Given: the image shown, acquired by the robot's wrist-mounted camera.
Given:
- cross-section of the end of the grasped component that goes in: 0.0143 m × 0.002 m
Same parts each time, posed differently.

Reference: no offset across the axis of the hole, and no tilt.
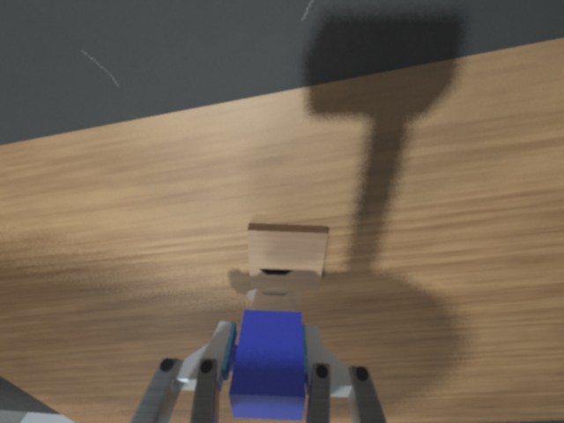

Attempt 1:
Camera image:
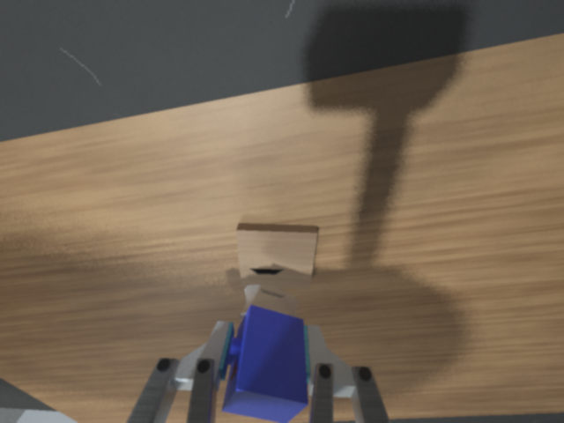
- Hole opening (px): (266, 271)
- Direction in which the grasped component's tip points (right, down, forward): [0.03, -0.52, 0.86]

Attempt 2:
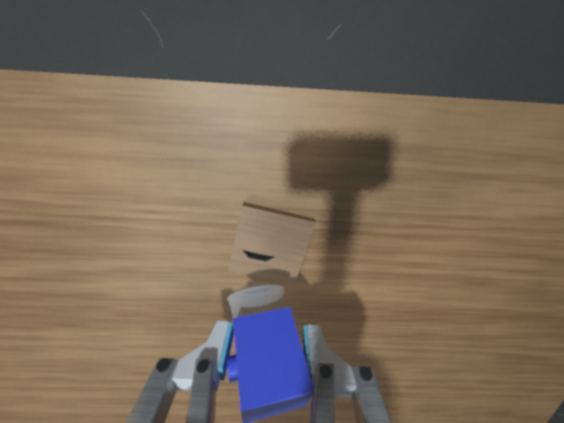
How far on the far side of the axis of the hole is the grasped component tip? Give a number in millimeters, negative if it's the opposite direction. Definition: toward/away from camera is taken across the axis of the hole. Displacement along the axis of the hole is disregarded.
6.3
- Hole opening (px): (258, 256)
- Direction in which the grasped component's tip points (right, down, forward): [-0.24, -0.61, 0.76]

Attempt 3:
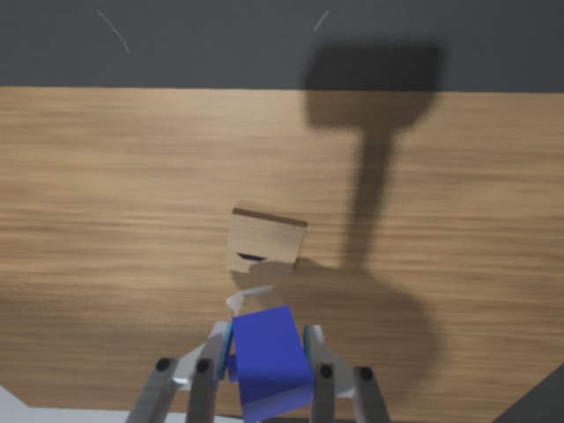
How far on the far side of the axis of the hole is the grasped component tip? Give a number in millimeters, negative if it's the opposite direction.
0.4
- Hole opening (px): (251, 258)
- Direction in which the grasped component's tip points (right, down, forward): [-0.27, -0.52, 0.81]
